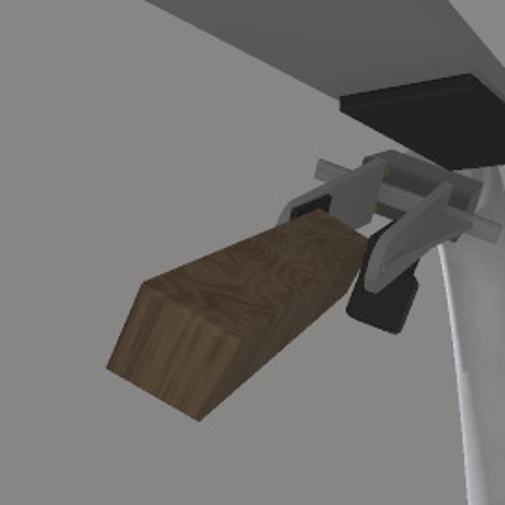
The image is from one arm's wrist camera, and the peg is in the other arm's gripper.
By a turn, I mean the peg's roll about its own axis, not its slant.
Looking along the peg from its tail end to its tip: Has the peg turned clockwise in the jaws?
No

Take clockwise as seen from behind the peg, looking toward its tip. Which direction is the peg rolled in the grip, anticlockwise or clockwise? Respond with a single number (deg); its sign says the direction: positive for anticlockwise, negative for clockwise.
+12.8
